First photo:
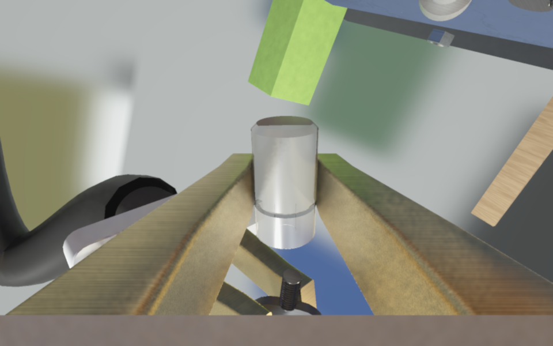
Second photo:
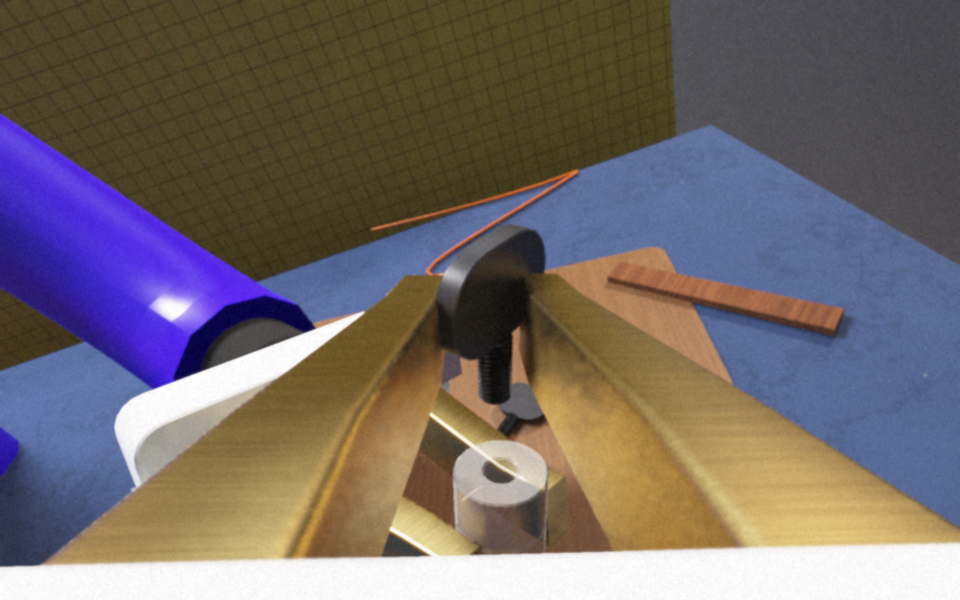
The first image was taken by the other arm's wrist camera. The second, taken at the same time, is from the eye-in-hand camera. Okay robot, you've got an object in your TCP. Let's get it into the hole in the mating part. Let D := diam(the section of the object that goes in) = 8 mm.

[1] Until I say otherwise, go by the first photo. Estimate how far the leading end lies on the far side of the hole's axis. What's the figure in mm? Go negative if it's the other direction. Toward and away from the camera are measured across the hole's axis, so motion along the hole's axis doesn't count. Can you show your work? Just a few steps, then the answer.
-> The first photo: leading end at [292, 275], hole at [285, 231]
The second photo: leading end at [495, 394], hole at [500, 469]
Let g be the gap along the axis, d the offset away from the first photo's camera, and s the offset to the right in the first photo
s ≈ 2.7 mm
In the first photo it looks 17.5 mm out along the axis: 0.83 g - 0.56 d + 0.01 s = 17.5
In the second photo it looks -1.5 mm across the axis (right is positive): 0.75 d + 0.66 s = -1.5
Solving: g = 18.1 mm, d = -4.4 mm
=> -4.4

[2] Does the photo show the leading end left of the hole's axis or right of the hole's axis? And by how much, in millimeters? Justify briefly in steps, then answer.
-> Leading end at [292, 275], hole at [285, 231]
Gap along the axis ≈ 18.2 mm
Pushed straight in, it lands at [292, 237]
Its miss has a component of 6.9 px right
Scale that way ≈ 2.59 px/mm
Offset = 6.9 / 2.59 = 2.7 mm
=> 2.7 mm right

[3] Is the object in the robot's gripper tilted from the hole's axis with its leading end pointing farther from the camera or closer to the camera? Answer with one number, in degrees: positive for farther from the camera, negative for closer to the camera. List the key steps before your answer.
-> Leading end at [292, 275]
20 mm back along its center line: [287, 308]
If it were straight, that would be at [292, 312]
The difference has a component of 3.6 px farther from the camera
At about 1.87 px/mm, that's 3.6 / 1.87 = 1.9 mm
Its back end leans asin(1.9 / 20) = 5° that way, so its leading end points closer to the camera
=> -5
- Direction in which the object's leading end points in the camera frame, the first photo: [0.08, -0.87, -0.48]
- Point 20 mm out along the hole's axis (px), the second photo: [501, 399]
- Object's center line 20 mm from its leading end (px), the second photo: [494, 324]
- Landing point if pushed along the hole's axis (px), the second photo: [495, 456]

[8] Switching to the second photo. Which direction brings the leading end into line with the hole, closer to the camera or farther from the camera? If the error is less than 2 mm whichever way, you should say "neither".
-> Closer

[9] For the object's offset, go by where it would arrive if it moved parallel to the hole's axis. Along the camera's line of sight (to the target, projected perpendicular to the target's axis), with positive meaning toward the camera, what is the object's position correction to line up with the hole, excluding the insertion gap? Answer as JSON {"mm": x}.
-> {"mm": 4.9}
